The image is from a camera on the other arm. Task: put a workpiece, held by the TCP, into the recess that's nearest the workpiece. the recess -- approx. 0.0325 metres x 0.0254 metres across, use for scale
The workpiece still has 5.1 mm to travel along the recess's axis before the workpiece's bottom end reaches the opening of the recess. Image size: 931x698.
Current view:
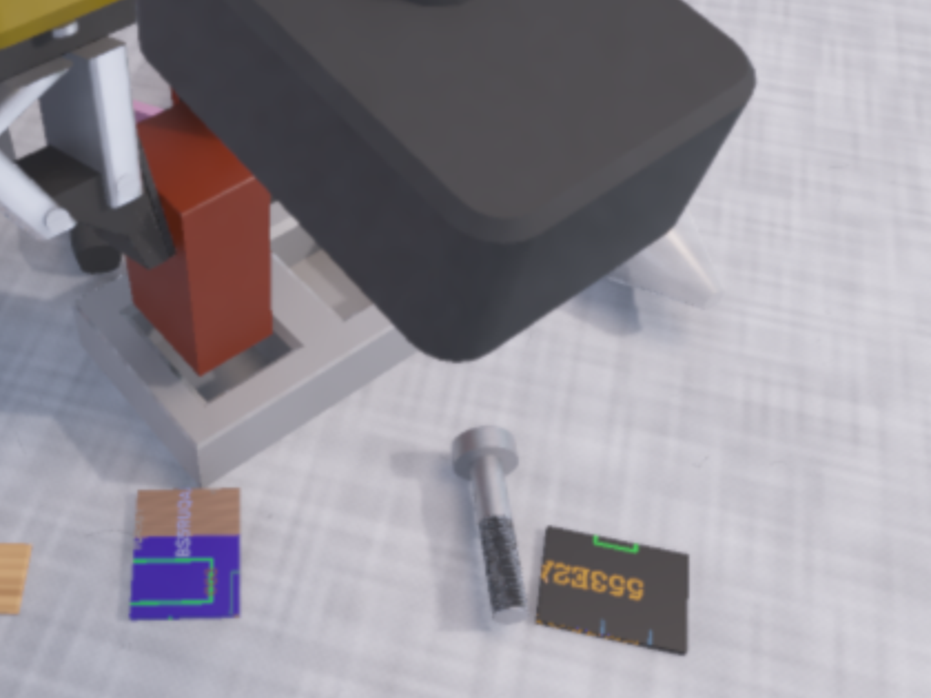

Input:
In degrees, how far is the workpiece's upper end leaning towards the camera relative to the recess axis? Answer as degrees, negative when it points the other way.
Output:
0

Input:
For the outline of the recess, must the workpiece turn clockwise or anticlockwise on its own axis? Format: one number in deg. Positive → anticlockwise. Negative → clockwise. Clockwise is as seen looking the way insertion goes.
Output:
0

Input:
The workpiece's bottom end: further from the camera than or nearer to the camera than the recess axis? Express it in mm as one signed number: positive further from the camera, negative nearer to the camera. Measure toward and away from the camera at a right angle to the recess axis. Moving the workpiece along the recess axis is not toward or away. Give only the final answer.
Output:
-1.3

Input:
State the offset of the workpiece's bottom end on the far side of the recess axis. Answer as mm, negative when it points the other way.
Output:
-1.3

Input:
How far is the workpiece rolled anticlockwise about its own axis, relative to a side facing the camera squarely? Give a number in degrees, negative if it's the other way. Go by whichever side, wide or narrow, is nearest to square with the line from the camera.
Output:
31

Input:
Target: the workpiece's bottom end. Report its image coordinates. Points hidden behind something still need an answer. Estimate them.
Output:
(202,319)

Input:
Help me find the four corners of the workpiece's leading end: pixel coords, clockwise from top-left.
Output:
(133,304), (204,265), (272,334), (199,378)

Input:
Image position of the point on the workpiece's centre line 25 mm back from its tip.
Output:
(194,246)

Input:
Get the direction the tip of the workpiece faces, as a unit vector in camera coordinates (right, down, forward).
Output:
[-0.01, 0.60, 0.80]

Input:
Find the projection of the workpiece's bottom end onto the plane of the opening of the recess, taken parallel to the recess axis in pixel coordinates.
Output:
(203,332)
